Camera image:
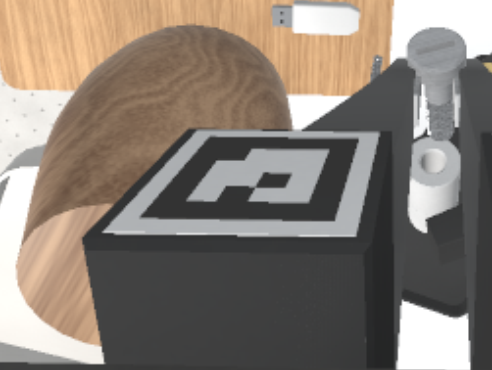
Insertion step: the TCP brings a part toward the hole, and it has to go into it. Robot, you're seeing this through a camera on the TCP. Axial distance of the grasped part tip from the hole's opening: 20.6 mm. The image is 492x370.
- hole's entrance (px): (432, 161)
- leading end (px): (440, 131)
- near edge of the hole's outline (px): (432, 172)
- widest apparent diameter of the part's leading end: 25 px
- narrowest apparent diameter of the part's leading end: 22 px
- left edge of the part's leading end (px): (427, 131)
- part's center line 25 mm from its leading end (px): (437, 62)
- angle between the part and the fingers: 55.8°
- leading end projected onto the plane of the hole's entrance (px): (439, 170)
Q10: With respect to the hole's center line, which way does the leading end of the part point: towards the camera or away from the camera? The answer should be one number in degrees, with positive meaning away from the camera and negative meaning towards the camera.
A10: -3.3
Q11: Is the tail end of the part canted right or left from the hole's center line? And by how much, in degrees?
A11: left, 2.3°
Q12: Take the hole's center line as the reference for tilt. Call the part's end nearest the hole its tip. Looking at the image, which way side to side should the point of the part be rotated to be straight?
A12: Left
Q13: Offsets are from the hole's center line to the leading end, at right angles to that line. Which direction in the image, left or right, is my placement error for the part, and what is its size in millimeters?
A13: Right, 1.8 mm
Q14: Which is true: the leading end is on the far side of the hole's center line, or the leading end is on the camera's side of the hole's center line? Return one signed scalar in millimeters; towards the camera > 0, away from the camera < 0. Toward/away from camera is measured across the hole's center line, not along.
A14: 2.5
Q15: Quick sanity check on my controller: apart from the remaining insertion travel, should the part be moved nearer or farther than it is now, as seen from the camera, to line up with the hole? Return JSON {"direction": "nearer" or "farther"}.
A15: {"direction": "farther"}
